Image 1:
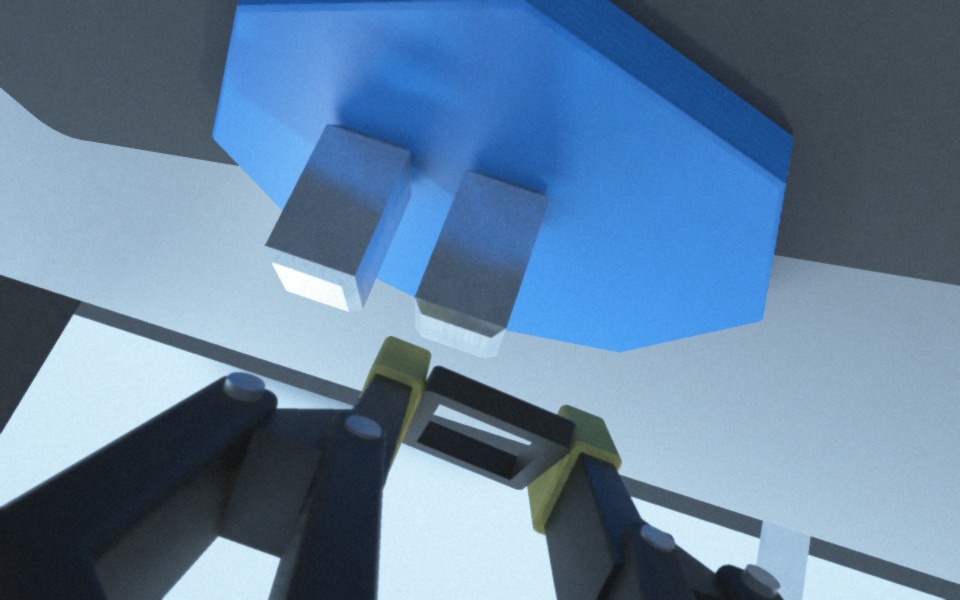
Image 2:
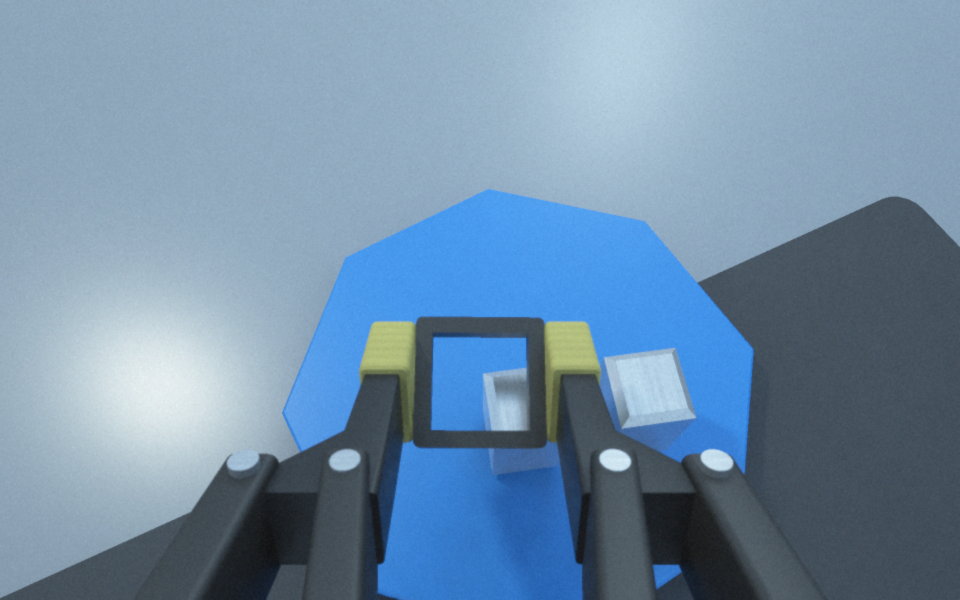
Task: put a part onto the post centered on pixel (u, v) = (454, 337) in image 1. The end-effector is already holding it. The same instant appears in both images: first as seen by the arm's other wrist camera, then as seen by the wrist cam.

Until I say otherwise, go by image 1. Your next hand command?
Tilt the part's back end 13 degrees further from the camera, pivoting on its leading end. Turn it 8 degrees anticlockwise, as seen from its back end. Shift the part 11 mm to the left. Then push it straight on.

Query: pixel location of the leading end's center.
(485, 420)

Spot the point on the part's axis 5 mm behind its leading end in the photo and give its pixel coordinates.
(477, 444)

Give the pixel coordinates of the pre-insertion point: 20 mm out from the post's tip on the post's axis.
(417, 438)

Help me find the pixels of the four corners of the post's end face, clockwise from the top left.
(421, 314), (491, 338), (484, 358), (421, 336)

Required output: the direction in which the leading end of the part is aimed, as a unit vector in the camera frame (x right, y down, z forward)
[0.29, -0.77, 0.56]

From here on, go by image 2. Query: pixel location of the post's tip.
(526, 401)

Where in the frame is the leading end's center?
(479, 383)

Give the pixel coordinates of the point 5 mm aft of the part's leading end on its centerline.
(480, 380)

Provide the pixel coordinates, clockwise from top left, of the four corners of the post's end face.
(492, 377), (550, 369), (561, 425), (501, 433)

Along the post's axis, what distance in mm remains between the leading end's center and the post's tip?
13 mm

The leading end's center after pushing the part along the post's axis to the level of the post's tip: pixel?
(479, 403)

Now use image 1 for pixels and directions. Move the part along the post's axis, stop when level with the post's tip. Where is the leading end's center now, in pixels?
(506, 356)
